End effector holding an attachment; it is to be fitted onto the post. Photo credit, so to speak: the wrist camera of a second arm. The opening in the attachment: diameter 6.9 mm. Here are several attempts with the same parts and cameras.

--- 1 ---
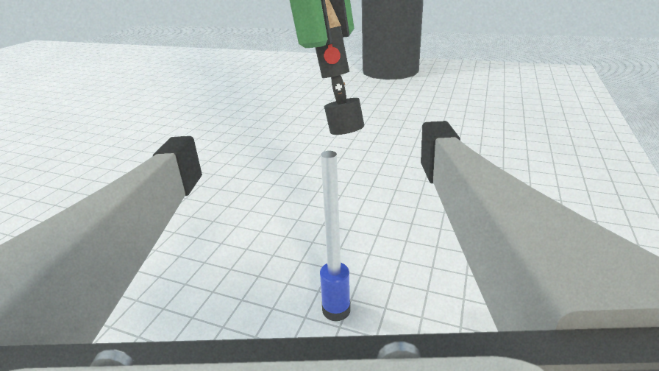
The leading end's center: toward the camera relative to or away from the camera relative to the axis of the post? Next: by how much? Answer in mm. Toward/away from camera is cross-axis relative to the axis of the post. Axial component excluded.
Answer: Away, 14.0 mm

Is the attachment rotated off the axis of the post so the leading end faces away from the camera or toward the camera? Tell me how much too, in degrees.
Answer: Toward, 11°
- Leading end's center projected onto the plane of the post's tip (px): (347, 138)

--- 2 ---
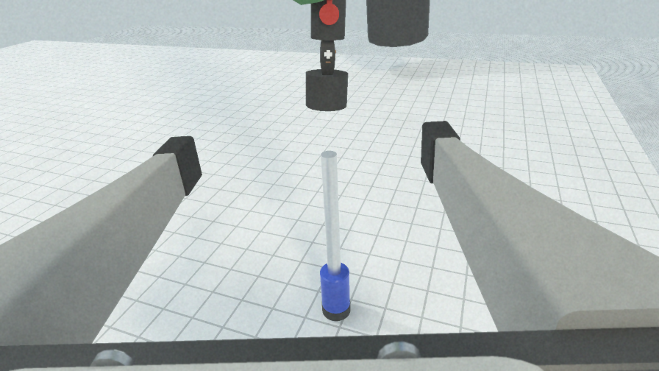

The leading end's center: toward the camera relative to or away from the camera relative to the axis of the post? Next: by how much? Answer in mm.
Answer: Toward, 4.4 mm

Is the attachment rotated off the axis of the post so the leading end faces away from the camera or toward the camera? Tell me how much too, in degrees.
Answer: Toward, 6°
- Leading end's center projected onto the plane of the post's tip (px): (328, 159)

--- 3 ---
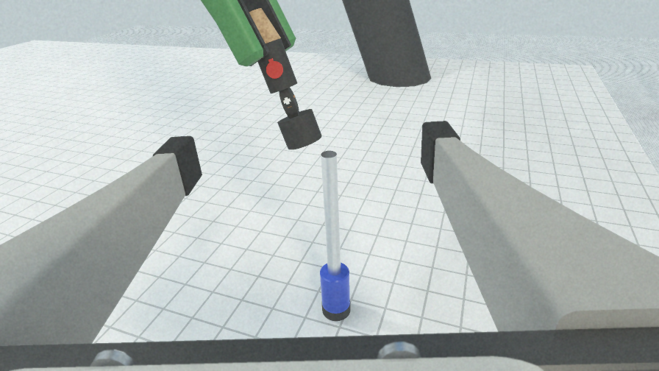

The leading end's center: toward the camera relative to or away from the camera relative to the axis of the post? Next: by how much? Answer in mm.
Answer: Away, 6.2 mm

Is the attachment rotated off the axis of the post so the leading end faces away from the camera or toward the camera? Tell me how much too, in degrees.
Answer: Toward, 14°
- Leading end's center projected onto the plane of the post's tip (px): (305, 148)

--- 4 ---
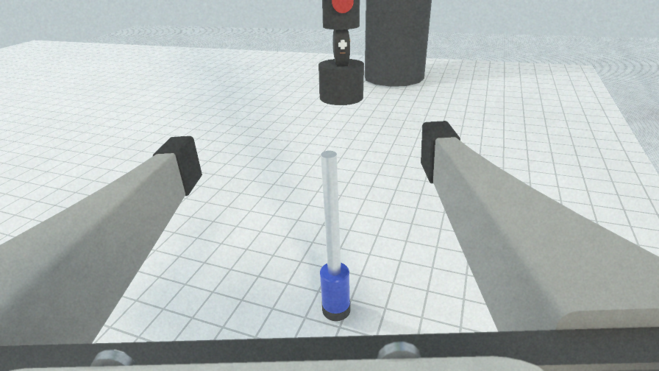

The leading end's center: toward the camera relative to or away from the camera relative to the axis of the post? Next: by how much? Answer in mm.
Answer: Toward, 10.7 mm

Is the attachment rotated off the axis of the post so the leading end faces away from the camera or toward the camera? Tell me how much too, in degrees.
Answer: Toward, 2°
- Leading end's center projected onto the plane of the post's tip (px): (343, 166)

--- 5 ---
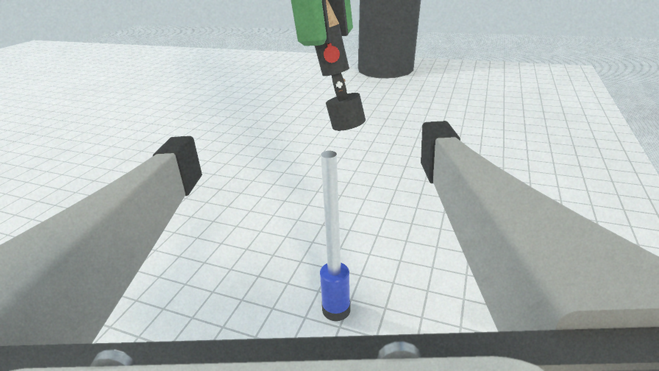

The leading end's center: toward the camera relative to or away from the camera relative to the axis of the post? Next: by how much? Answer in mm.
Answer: Away, 19.2 mm

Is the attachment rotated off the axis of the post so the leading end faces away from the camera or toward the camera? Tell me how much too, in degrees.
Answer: Toward, 7°
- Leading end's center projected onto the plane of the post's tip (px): (349, 133)

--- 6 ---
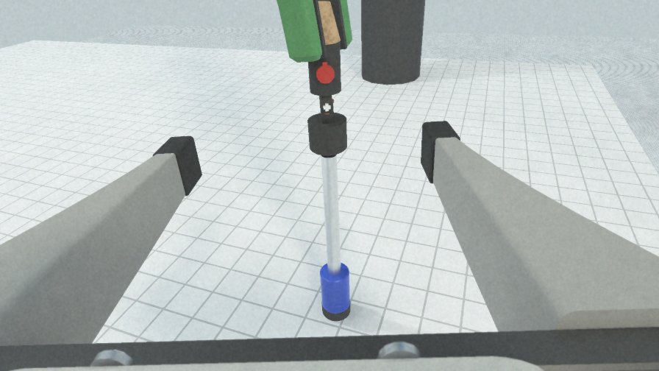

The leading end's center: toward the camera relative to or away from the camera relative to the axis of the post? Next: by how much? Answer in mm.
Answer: 0.0 mm

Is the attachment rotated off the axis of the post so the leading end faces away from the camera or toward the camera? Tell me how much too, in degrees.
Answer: 0°
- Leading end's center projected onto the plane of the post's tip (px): (328, 154)

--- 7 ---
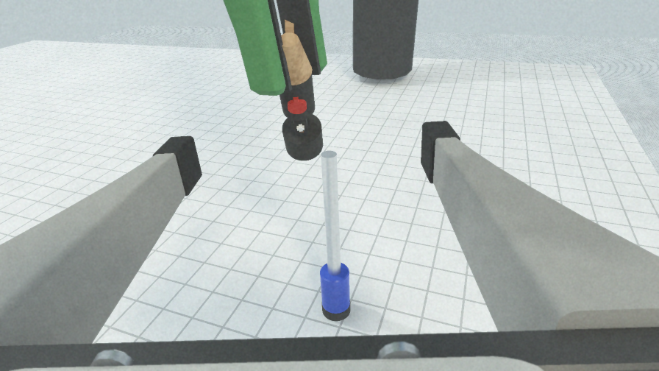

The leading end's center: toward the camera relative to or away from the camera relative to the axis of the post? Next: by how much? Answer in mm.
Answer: Away, 2.0 mm

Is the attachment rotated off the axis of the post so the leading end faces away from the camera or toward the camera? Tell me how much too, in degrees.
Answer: Away, 29°
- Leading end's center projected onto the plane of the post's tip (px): (305, 153)

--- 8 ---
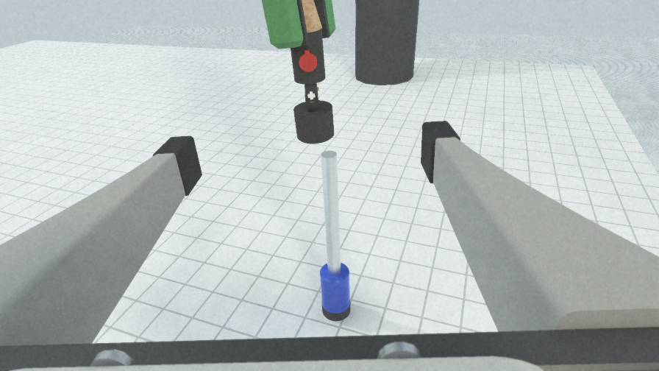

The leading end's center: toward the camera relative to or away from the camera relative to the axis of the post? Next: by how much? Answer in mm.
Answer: Away, 3.3 mm

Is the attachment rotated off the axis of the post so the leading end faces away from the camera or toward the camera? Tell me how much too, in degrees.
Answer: Away, 2°
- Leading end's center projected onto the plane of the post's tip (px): (316, 151)
